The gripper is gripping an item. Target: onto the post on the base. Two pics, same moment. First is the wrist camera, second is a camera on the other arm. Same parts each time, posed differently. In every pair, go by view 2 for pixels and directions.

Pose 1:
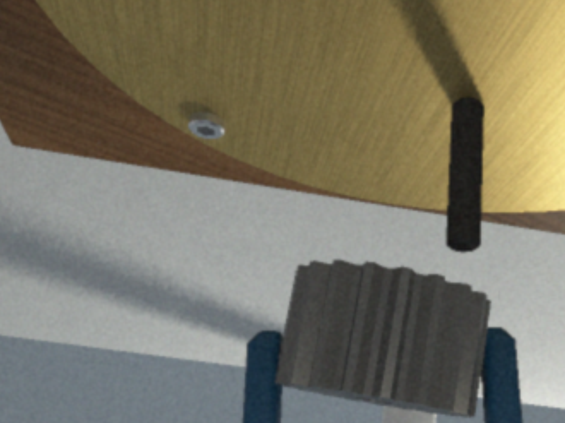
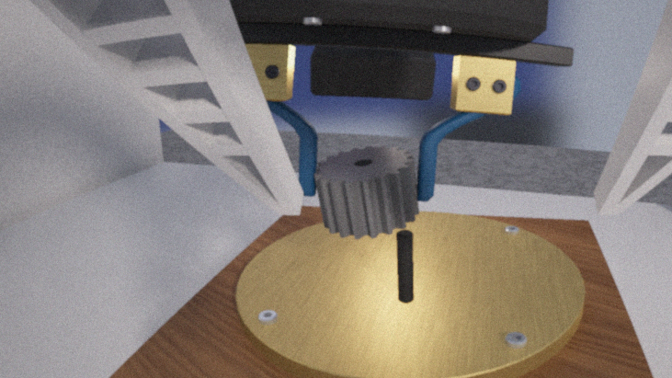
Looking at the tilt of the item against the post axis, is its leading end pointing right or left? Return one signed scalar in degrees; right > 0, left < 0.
6
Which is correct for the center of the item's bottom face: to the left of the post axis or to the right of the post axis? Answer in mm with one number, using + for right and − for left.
-10.8
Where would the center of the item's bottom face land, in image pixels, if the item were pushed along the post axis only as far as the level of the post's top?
[372, 235]
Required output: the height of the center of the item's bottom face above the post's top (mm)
7.0

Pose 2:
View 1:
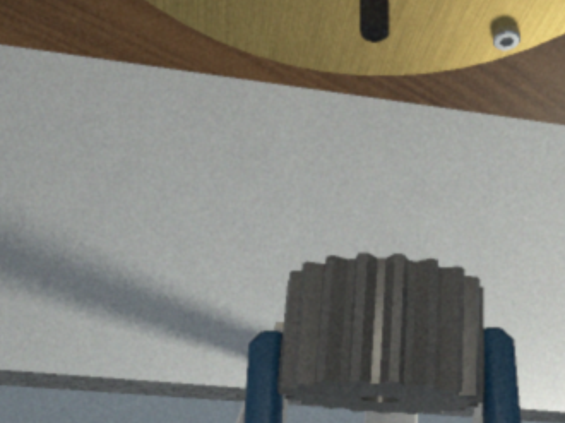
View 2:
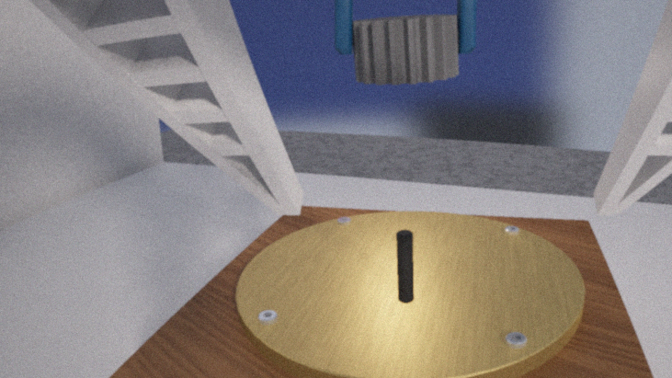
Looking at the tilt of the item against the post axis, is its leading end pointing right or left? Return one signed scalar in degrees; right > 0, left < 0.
3
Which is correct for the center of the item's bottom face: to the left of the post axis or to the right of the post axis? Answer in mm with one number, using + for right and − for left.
1.1
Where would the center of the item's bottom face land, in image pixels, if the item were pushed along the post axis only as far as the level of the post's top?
[408, 231]
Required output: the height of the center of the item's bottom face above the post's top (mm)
51.0

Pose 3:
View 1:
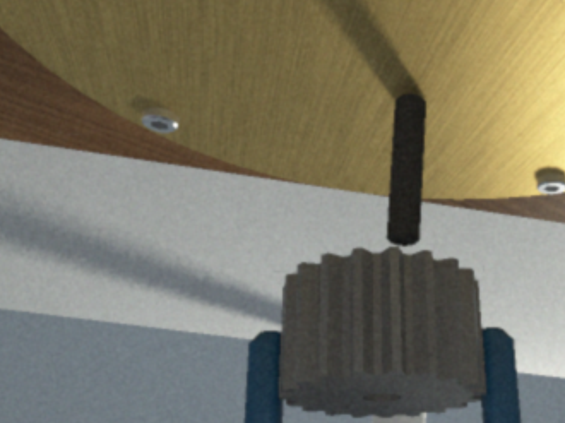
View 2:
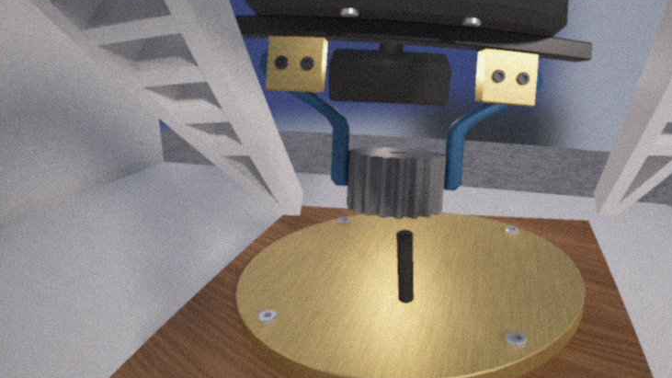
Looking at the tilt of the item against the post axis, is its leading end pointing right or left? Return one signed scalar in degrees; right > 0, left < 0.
-4
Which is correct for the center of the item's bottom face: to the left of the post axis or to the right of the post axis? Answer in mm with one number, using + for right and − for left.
-3.2
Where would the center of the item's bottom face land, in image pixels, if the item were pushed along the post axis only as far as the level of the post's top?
[394, 231]
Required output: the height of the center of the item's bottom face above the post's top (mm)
8.3

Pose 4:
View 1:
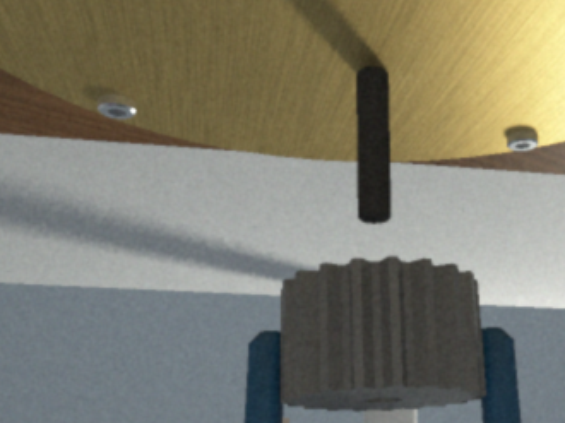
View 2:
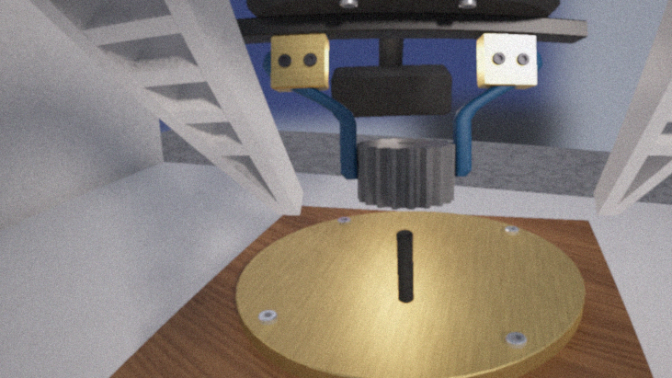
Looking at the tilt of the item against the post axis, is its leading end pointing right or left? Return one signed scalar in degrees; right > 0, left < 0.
-1
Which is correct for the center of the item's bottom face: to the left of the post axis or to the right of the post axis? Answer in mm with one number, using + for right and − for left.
0.6
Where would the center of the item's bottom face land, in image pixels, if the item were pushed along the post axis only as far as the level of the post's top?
[406, 230]
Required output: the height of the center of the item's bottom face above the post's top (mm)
11.4

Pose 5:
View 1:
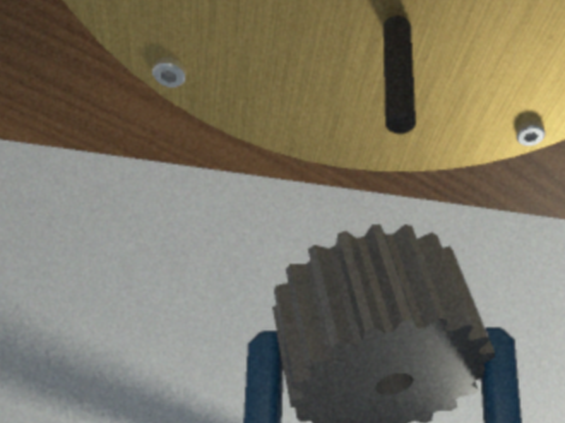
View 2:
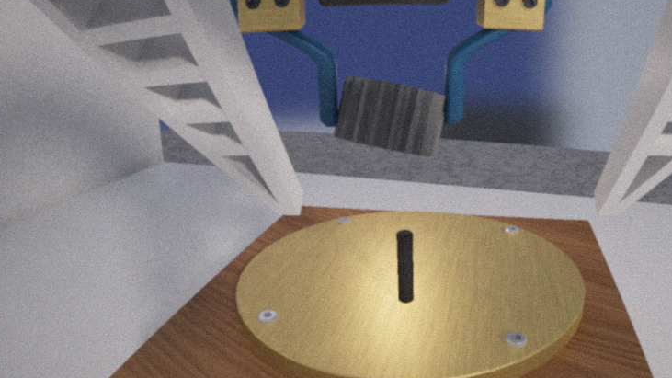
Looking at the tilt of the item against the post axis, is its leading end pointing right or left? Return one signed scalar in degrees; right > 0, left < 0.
-13
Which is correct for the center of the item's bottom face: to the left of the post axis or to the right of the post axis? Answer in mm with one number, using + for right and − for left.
-5.9
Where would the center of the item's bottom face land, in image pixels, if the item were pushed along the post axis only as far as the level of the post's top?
[386, 240]
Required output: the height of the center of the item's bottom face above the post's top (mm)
30.6

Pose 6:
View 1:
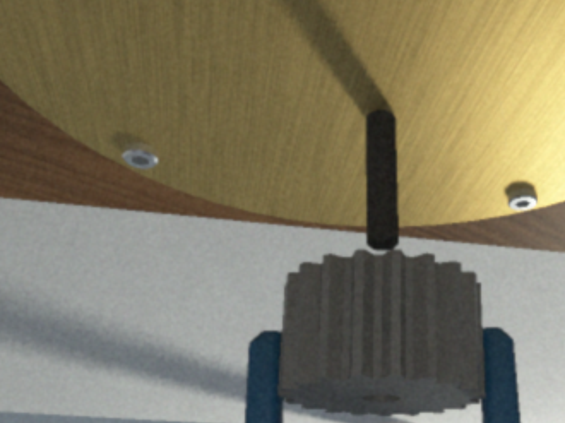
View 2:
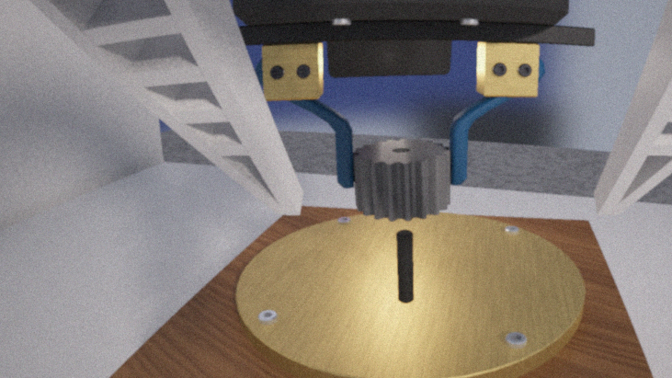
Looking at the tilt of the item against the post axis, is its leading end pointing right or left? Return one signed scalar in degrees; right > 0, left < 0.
1
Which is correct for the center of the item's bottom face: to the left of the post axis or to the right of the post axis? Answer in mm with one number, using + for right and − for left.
-0.4
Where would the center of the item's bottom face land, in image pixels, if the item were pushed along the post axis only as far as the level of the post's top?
[403, 228]
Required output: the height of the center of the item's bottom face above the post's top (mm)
9.0
